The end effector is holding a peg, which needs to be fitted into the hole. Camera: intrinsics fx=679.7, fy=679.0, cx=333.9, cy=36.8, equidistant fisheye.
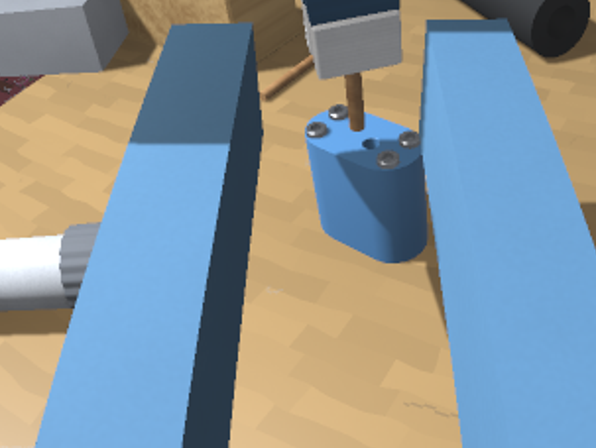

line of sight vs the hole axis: 52°
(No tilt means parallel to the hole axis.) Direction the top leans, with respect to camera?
Toward the camera.
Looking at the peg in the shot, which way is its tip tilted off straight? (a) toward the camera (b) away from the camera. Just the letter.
b
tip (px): (357, 126)
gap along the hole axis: 6 mm
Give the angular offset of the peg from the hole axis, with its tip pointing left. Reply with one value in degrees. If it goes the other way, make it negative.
+1
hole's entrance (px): (371, 143)
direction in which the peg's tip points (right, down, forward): [0.09, 0.81, 0.59]
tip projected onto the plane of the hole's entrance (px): (359, 145)
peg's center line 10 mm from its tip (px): (354, 97)
